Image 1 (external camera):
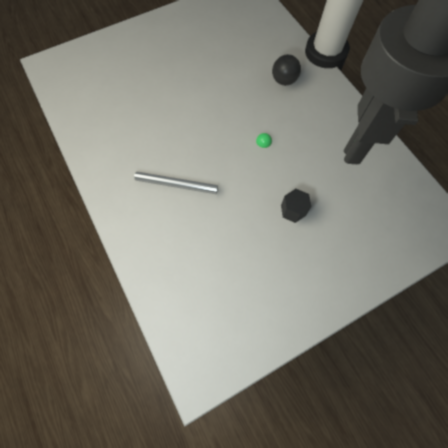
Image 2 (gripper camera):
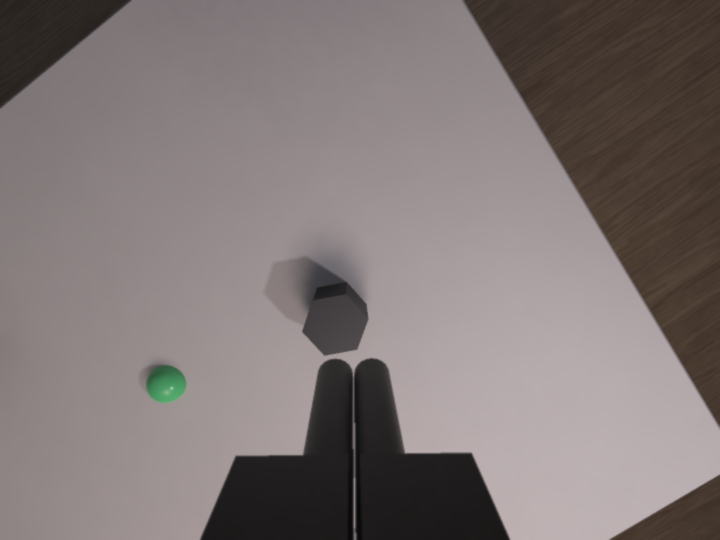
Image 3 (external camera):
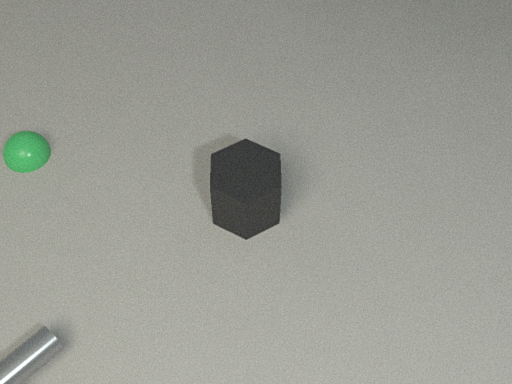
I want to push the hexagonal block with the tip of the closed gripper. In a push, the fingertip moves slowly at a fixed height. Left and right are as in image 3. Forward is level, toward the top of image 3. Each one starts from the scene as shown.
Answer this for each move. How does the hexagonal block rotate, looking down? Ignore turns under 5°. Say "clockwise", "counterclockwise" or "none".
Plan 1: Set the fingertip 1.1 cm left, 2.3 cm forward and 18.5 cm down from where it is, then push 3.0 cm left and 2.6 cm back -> counterclockwise
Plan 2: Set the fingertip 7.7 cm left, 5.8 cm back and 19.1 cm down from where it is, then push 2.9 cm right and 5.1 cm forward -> clockwise
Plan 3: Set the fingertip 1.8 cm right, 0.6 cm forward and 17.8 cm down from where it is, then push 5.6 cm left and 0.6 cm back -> counterclockwise
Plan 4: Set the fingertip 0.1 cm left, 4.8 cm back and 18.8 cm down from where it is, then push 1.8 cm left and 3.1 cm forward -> counterclockwise
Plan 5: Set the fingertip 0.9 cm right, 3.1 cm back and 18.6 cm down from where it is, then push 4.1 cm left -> clockwise
